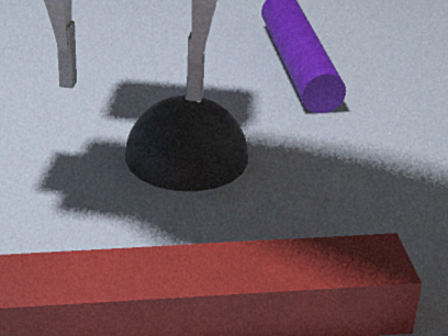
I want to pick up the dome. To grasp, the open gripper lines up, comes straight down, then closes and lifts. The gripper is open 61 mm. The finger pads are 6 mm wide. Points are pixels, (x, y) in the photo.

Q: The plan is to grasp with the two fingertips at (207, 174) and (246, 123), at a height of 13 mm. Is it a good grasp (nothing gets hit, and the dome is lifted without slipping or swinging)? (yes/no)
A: no
